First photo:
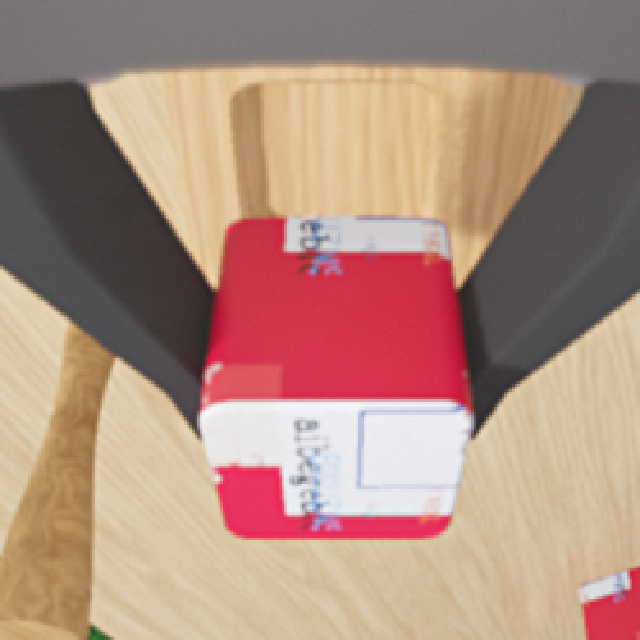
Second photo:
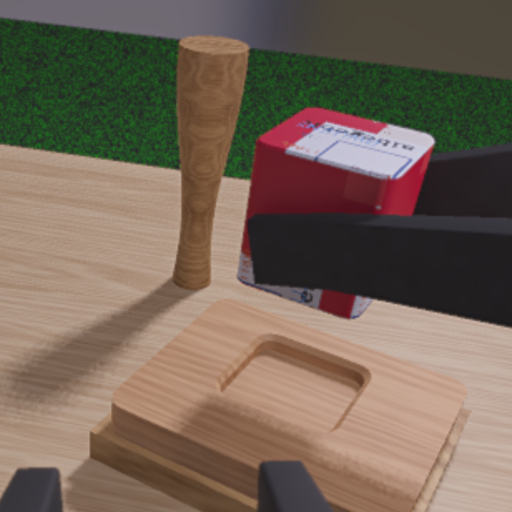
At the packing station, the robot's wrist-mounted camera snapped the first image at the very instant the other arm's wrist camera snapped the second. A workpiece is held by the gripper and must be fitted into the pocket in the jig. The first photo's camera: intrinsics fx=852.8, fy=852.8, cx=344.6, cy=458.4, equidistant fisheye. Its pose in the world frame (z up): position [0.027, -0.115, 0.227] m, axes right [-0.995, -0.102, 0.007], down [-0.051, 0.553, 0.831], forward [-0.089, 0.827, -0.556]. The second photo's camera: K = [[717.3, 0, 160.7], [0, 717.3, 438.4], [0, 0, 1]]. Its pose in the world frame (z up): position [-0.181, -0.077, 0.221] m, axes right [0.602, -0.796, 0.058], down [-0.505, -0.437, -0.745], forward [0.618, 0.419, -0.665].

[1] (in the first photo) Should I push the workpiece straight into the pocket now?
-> Yes. It's lined up and straight, so guide it straight in.

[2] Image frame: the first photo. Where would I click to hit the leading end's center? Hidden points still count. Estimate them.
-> [336, 294]

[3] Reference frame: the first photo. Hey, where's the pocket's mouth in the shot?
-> [336, 165]

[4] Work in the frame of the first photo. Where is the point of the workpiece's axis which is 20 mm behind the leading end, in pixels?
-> [336, 374]

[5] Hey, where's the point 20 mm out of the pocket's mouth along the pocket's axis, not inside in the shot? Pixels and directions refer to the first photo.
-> [336, 222]

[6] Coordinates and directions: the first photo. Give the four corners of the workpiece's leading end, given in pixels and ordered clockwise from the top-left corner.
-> [226, 218], [446, 218], [429, 359], [244, 360]

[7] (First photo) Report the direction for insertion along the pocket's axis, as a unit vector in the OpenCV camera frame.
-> [-0.01, -0.83, 0.56]

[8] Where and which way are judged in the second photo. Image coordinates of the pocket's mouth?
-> [294, 379]

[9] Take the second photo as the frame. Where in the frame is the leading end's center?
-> [316, 275]

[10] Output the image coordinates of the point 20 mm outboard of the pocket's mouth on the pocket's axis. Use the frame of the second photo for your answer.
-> [305, 331]

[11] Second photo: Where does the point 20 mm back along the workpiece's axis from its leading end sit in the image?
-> [330, 216]

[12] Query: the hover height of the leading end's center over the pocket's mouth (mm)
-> 41.0

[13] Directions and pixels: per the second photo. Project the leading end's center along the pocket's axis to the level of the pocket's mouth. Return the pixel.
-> [293, 378]

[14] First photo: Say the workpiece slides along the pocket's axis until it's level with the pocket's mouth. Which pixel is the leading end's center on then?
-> [336, 167]
